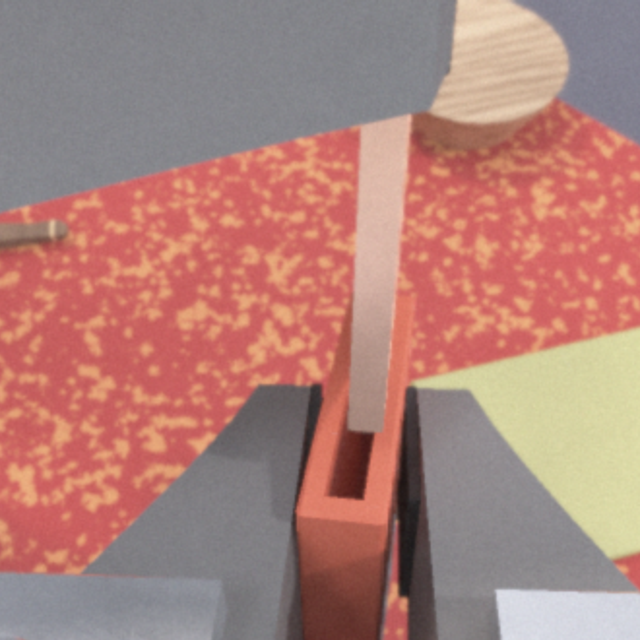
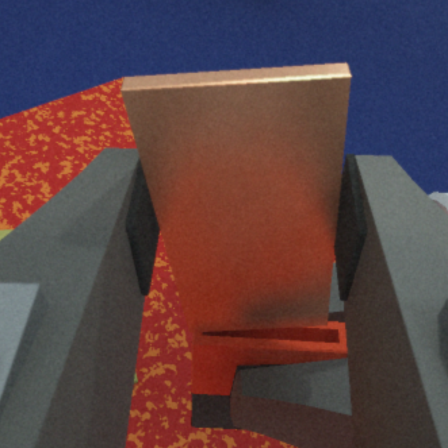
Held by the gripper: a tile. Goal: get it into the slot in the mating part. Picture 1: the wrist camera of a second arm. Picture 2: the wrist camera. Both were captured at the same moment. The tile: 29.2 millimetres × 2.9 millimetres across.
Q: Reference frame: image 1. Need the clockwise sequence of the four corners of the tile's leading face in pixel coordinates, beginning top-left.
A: (371, 287), (397, 289), (382, 434), (347, 431)

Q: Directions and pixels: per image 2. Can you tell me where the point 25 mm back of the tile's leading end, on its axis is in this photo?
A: (251, 251)

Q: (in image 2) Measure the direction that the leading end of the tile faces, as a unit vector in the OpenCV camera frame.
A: [0.06, 0.67, 0.74]

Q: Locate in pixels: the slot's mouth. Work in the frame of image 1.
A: (365, 386)

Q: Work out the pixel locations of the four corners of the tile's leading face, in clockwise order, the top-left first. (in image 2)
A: (190, 321), (325, 314), (327, 326), (189, 333)

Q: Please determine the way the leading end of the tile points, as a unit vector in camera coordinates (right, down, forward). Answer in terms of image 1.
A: [-0.04, 0.80, 0.60]

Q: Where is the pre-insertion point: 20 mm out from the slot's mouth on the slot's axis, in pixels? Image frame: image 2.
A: (283, 279)

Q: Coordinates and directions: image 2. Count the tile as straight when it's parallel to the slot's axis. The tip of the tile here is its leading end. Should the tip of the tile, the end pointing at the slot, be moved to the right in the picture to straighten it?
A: No

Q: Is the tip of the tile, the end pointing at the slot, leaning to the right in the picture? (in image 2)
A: Yes

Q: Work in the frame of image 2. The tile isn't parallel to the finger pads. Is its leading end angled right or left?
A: Right

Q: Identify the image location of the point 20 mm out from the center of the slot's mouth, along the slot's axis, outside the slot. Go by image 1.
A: (372, 185)

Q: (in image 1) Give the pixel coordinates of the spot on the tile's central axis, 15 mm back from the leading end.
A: (386, 192)

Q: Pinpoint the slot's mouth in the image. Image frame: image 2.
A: (271, 332)

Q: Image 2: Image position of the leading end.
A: (257, 323)

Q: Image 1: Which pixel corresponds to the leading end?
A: (376, 349)

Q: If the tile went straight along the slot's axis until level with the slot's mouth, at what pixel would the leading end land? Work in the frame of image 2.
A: (256, 328)

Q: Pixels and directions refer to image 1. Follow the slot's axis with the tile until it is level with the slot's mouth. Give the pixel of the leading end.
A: (375, 367)

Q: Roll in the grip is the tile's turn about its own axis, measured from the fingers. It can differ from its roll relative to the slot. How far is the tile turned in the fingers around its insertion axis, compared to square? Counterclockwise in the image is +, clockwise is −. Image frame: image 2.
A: 2°

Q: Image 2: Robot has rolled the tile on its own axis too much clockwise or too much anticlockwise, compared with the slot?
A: anticlockwise

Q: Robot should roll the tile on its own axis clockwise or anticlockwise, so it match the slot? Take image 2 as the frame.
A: clockwise

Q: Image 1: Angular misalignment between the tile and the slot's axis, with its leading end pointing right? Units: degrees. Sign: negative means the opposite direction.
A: -1
